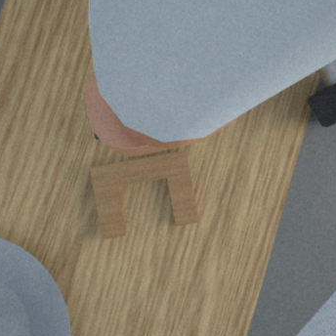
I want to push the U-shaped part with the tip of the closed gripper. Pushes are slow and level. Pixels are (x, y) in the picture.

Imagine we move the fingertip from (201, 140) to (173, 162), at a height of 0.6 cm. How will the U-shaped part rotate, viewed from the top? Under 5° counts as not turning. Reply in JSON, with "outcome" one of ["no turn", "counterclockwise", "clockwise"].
{"outcome": "no turn"}
